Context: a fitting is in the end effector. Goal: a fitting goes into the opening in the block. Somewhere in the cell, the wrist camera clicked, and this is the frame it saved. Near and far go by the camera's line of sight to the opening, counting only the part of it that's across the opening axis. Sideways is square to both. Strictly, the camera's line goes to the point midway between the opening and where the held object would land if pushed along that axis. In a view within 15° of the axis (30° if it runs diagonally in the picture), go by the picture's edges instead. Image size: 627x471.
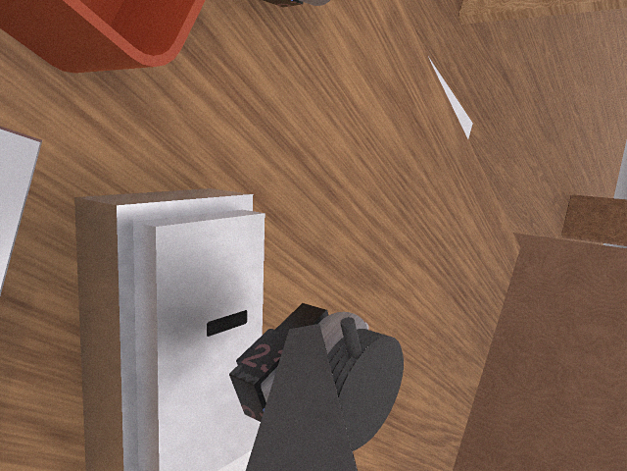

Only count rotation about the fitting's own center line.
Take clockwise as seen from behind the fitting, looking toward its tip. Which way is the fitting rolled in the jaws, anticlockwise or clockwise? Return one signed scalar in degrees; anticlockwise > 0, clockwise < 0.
0
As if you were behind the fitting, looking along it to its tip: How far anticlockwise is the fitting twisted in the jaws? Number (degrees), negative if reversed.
0
